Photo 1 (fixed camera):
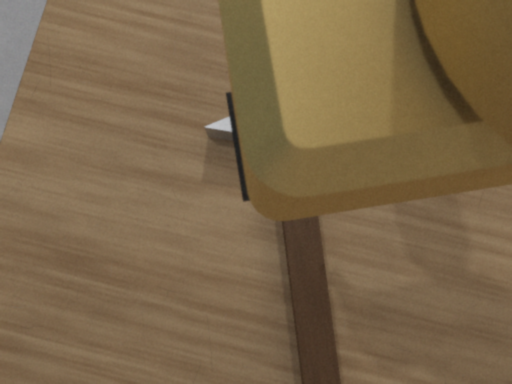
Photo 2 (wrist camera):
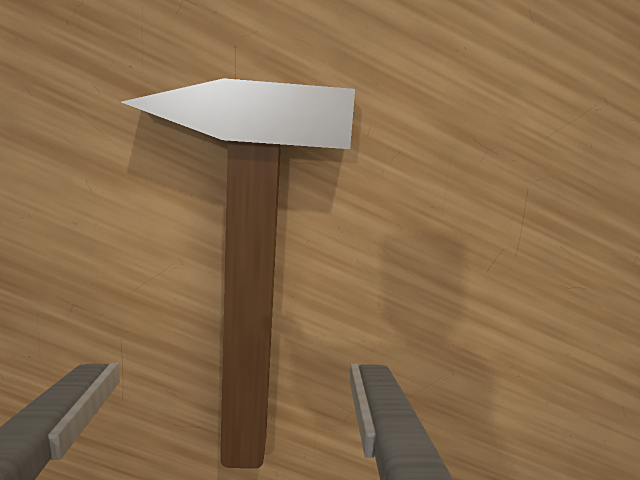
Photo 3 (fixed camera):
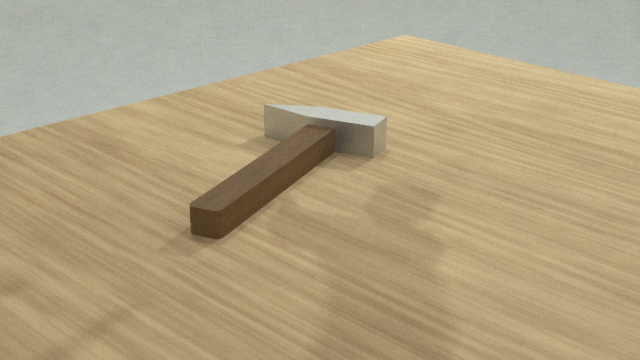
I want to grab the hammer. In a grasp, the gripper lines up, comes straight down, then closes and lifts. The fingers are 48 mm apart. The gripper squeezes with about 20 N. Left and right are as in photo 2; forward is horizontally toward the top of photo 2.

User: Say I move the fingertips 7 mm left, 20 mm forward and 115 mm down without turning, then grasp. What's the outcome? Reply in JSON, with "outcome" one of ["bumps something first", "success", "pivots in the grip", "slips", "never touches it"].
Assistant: {"outcome": "success"}

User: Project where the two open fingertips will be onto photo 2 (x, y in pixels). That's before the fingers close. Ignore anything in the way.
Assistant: (202, 201) and (307, 203)

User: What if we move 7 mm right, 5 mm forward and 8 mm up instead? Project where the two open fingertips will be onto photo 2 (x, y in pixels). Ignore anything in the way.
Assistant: (137, 366) and (390, 367)

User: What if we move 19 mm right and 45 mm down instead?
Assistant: (242, 295) and (395, 297)

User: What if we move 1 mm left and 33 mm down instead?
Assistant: (164, 311) and (334, 313)

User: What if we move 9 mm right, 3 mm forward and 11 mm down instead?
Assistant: (175, 332) and (381, 333)

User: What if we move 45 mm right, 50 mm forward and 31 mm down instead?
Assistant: (327, 129) and (509, 134)

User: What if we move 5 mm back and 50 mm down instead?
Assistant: (184, 305) and (333, 306)

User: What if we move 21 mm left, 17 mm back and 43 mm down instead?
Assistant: (115, 352) and (269, 353)
